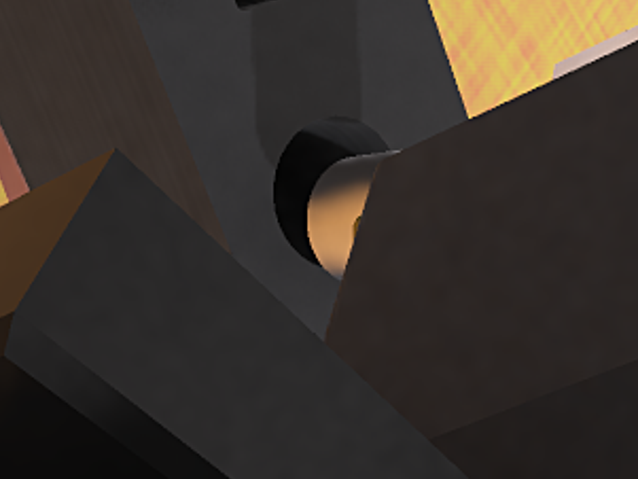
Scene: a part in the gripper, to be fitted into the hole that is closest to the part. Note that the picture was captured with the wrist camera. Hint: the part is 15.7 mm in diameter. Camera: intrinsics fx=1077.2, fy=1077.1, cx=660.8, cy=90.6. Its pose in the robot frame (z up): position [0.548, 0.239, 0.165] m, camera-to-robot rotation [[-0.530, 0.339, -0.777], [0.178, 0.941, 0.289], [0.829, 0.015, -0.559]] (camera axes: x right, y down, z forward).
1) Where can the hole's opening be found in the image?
(340,192)

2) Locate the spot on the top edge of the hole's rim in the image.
(337,116)

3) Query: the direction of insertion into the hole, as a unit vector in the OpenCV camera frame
[-0.80, 0.10, 0.59]

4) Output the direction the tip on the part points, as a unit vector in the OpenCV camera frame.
[-0.82, 0.13, 0.56]

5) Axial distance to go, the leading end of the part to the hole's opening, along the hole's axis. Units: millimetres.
6.6 mm

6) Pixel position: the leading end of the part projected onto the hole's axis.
(373,189)

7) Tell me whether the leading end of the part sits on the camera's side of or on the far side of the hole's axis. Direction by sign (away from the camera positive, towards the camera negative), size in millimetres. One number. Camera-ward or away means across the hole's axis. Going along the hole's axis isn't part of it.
-3.7

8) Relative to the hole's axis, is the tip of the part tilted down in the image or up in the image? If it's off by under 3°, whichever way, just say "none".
none

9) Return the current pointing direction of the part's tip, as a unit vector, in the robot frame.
[0.04, 0.14, -0.99]

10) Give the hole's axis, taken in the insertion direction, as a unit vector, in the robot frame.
[0.00, 0.13, -0.99]

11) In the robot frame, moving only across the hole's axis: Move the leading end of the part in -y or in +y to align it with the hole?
-y
